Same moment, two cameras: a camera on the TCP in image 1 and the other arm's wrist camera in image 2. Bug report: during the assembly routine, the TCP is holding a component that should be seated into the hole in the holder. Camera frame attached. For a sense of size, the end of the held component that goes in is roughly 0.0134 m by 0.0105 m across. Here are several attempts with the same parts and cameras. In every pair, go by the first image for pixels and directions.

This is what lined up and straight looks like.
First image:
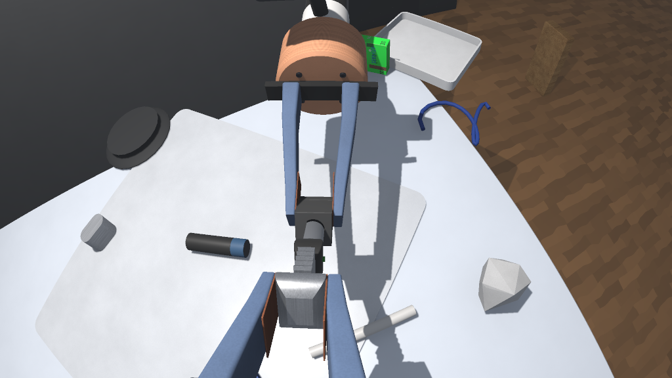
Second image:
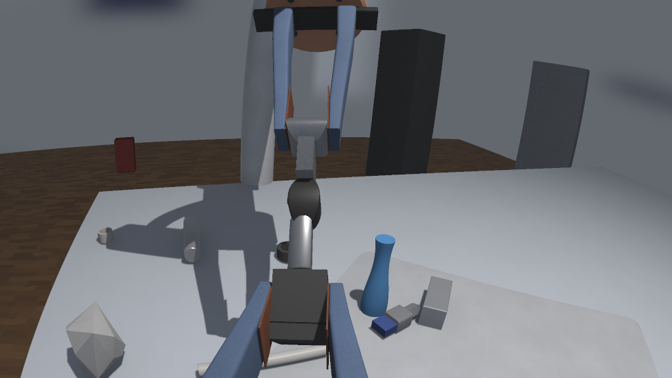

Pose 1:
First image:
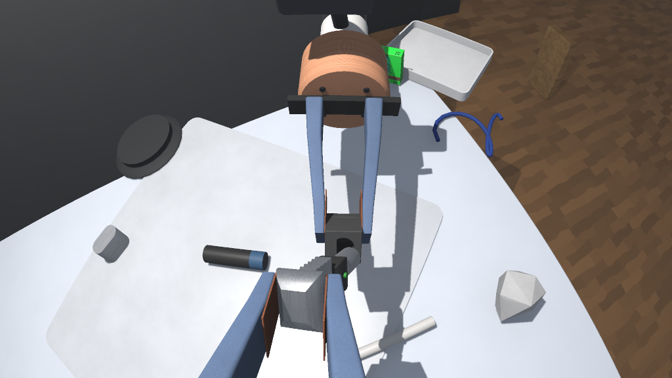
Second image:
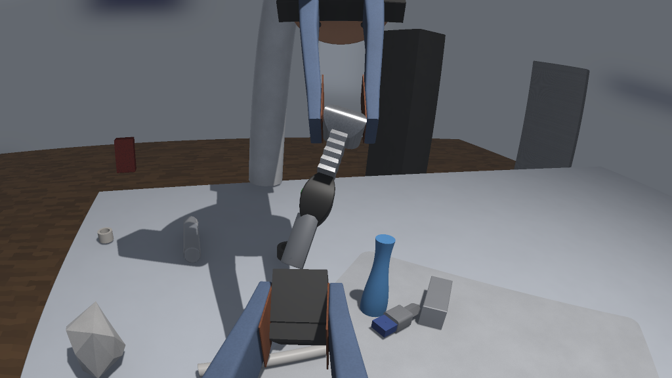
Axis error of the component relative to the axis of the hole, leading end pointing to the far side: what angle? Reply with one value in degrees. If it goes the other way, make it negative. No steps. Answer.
14
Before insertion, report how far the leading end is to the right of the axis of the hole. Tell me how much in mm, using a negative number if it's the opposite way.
4.1
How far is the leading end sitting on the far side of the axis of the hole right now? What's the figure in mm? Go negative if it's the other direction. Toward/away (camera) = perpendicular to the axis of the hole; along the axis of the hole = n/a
4.3
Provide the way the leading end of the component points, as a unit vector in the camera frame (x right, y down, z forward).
[0.32, -0.07, 0.94]
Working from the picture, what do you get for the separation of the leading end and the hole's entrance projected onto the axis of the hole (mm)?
5.1

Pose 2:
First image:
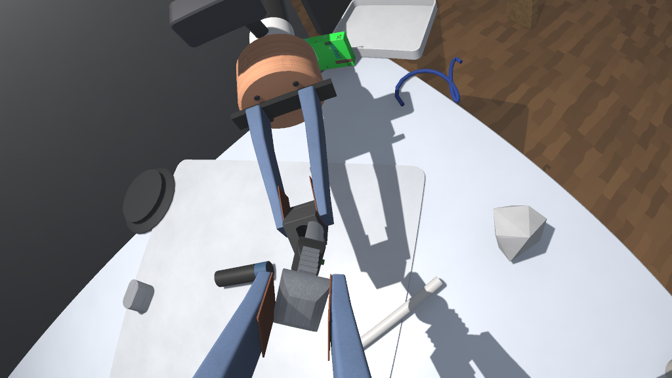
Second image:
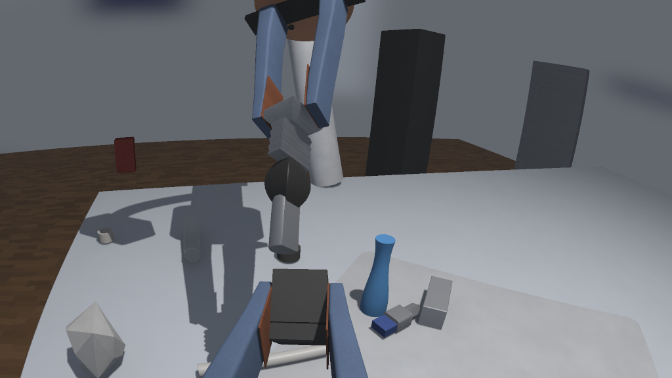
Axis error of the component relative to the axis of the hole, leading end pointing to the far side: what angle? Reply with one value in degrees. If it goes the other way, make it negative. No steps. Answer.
0
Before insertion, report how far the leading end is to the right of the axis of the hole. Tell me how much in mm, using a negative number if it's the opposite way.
4.5
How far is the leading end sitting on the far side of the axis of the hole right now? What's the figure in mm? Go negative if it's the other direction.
-8.6
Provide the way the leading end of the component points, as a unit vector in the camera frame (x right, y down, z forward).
[0.01, -0.31, 0.95]
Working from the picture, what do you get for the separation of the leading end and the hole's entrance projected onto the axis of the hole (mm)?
10.1

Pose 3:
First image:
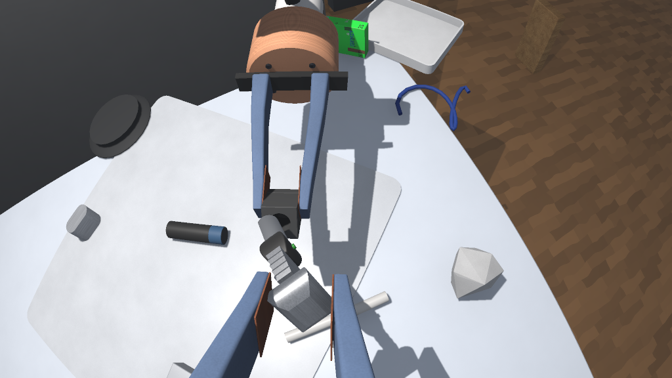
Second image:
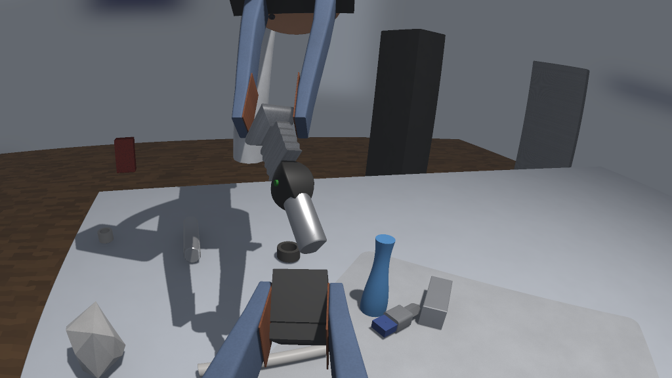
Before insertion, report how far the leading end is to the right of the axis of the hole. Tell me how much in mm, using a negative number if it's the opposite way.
-6.6
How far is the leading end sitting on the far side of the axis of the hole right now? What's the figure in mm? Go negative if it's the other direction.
-3.0
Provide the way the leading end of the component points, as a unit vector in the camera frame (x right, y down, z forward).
[-0.36, -0.37, 0.86]
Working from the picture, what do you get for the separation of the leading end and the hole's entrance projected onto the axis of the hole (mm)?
11.6

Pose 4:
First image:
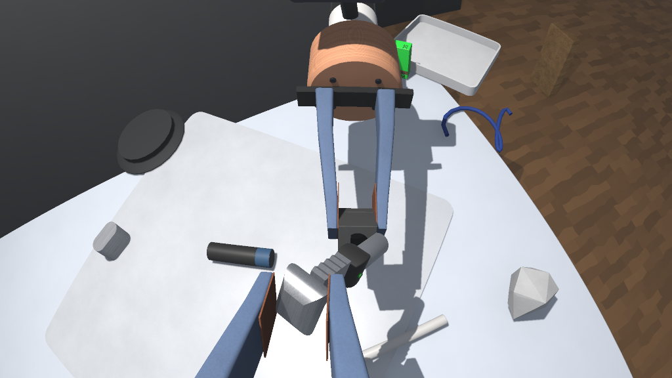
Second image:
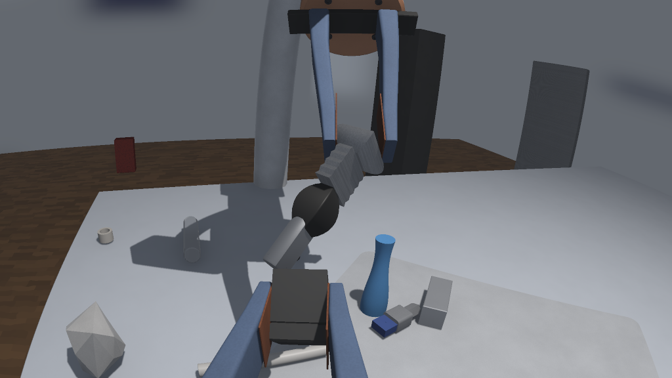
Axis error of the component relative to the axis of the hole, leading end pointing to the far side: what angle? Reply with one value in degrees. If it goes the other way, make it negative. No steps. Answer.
9
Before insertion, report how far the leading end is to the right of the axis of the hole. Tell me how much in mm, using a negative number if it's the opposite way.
12.4
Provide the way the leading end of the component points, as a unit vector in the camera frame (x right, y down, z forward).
[0.55, -0.22, 0.81]
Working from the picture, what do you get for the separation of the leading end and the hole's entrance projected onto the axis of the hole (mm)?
2.8

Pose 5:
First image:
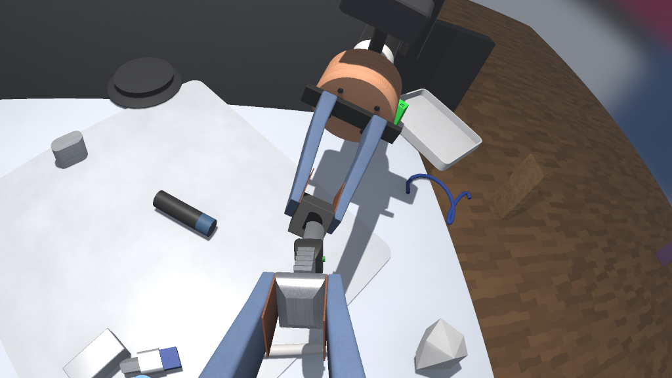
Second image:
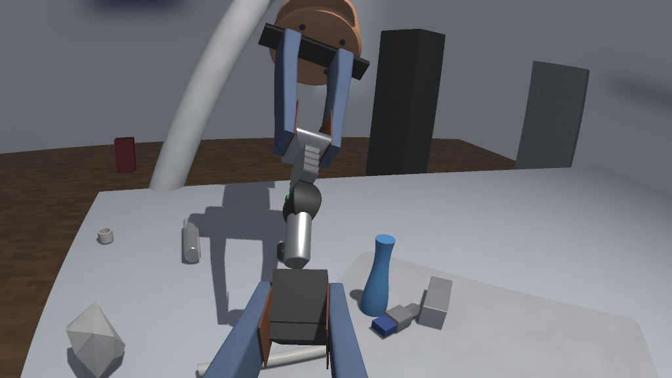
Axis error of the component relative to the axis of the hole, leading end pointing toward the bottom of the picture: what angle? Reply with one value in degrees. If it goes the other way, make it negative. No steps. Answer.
-9
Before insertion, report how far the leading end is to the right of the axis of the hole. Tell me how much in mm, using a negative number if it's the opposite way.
1.1
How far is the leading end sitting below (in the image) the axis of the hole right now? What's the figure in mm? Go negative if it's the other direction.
3.5
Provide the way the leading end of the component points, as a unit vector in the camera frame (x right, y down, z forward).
[0.01, -0.31, 0.95]
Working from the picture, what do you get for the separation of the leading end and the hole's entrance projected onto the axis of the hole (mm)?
6.2
